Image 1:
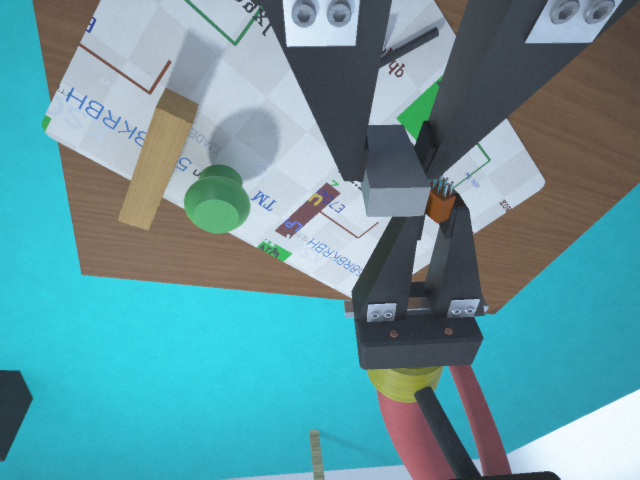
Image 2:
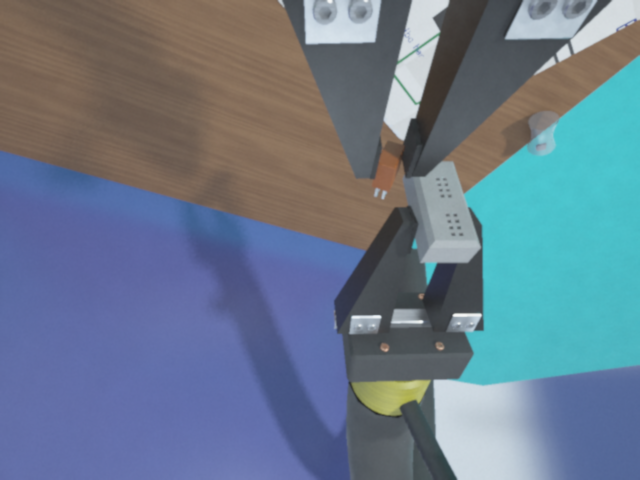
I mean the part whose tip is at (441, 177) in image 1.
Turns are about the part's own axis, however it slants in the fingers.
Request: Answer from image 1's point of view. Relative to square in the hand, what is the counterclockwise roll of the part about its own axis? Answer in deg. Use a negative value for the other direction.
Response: +26
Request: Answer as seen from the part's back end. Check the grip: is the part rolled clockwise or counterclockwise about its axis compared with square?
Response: Clockwise
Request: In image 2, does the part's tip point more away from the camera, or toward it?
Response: Away
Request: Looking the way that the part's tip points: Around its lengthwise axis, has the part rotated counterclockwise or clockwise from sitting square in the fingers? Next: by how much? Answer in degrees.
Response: Clockwise, 26°
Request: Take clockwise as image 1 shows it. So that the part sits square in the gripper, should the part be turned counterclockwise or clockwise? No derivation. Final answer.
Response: Clockwise
